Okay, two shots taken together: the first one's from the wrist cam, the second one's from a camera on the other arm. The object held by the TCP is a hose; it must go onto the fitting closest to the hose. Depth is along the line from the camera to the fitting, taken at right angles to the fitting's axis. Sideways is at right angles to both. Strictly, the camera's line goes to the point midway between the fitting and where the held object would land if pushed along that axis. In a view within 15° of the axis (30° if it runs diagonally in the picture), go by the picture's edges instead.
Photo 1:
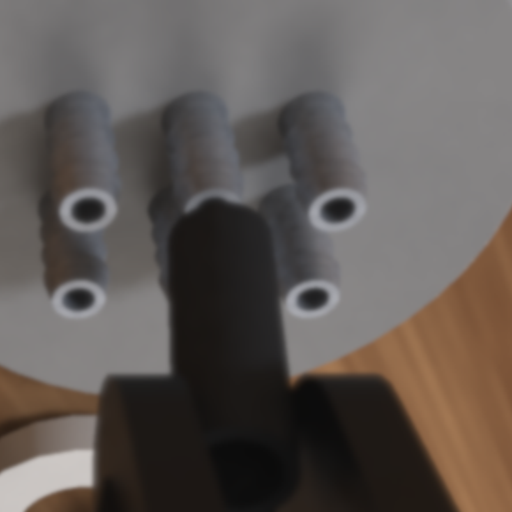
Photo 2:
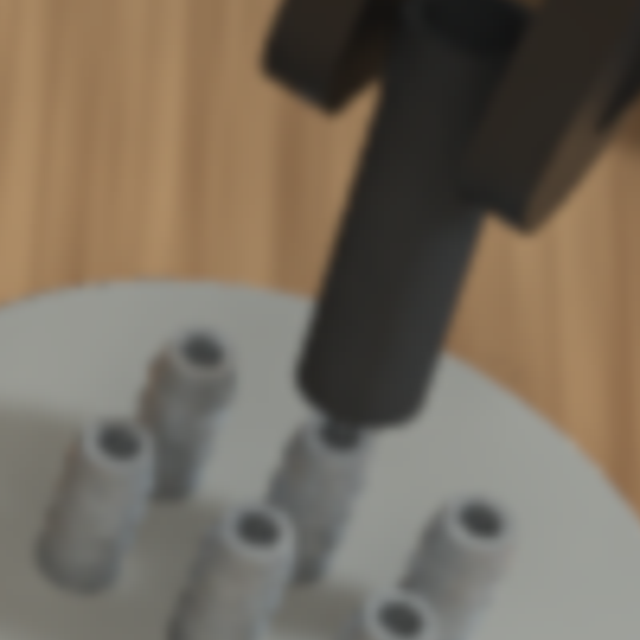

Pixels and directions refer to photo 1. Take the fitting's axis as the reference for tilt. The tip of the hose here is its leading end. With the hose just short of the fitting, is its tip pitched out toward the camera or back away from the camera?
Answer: Back away from the camera
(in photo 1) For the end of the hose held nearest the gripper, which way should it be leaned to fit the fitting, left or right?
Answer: right
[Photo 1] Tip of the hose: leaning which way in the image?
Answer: Right
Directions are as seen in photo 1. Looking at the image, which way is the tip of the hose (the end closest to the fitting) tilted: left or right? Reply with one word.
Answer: right
